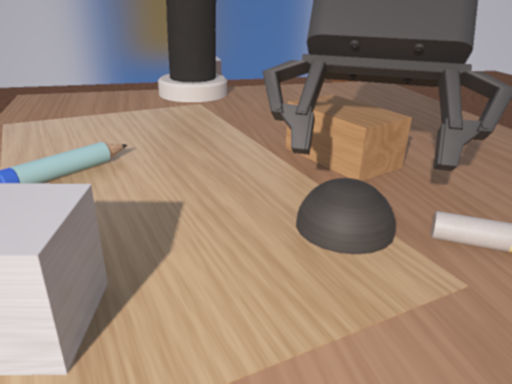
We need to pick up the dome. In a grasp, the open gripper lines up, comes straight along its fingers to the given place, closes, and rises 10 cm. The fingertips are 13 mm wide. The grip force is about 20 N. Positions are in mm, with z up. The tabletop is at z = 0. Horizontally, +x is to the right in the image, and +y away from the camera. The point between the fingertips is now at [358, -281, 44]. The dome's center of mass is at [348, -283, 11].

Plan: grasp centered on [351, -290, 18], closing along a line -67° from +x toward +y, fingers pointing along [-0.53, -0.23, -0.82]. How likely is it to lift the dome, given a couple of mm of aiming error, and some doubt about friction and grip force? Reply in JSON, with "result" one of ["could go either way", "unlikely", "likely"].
{"result": "could go either way"}
